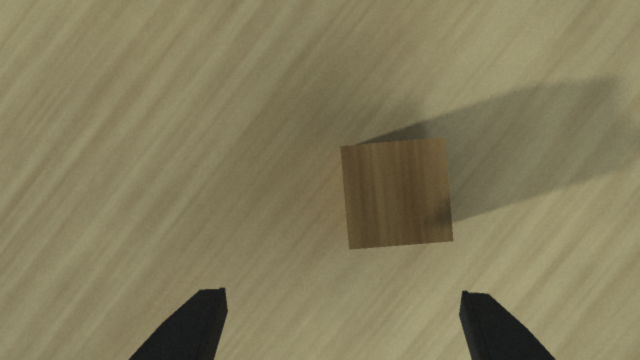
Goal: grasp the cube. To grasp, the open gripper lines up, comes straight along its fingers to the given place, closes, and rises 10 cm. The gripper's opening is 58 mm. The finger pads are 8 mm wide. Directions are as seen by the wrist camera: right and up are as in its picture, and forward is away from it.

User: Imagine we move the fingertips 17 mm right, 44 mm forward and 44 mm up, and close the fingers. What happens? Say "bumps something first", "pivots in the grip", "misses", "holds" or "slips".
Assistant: holds

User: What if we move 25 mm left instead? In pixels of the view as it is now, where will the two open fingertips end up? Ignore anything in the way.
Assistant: (127, 299) and (358, 302)
